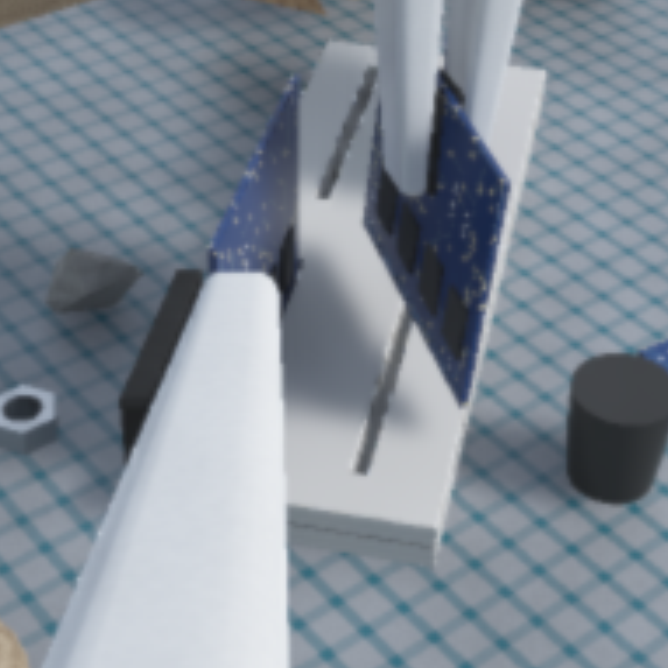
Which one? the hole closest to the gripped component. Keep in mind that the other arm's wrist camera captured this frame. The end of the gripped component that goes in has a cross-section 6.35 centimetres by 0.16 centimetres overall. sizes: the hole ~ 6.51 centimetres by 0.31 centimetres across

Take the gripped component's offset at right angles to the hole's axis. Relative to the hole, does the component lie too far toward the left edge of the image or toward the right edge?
It lies too far toward the right edge.
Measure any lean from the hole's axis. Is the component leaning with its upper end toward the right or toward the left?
Its upper end is leaning toward the right.
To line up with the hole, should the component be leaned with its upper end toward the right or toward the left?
Its upper end should be leaned toward the left.
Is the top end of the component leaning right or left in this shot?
Right.
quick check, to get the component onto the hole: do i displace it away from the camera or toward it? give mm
toward the camera, 9.2 mm
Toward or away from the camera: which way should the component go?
Toward the camera
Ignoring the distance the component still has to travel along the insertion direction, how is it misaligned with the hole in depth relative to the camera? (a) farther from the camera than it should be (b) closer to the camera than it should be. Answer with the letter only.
a
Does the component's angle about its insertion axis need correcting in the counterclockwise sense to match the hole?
No.
